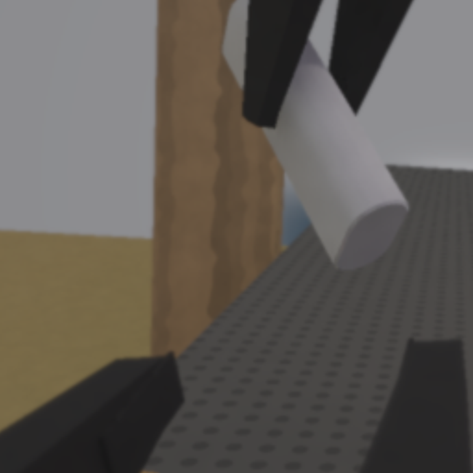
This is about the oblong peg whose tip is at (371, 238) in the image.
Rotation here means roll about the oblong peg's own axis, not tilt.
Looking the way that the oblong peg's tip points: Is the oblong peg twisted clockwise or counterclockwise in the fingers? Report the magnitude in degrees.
clockwise, 19°
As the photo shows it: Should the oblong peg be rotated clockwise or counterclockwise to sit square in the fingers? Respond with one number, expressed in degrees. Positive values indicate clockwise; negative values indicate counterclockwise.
19
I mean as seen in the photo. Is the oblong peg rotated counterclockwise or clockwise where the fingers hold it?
counterclockwise
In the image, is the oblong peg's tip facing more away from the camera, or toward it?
toward
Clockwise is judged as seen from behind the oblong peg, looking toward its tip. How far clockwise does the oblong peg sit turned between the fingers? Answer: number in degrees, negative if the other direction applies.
19
